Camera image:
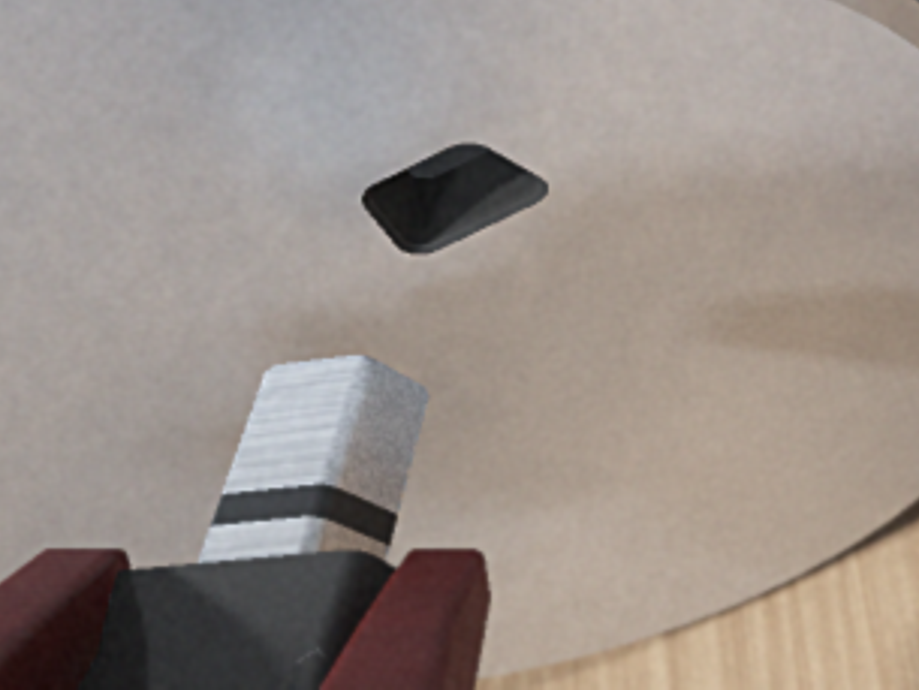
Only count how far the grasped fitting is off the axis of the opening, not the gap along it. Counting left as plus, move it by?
-6.2 mm

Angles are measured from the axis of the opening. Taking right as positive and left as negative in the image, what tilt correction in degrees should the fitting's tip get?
-11°

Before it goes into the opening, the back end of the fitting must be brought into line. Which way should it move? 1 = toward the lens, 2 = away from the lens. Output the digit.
1

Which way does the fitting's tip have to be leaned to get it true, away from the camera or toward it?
Away

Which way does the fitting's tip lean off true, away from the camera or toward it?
Toward

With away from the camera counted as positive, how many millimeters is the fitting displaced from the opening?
7.8 mm

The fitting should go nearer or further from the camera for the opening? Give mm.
Nearer, 7.8 mm.

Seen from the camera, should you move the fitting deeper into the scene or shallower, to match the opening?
Shallower

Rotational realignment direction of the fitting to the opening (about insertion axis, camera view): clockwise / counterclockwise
counterclockwise
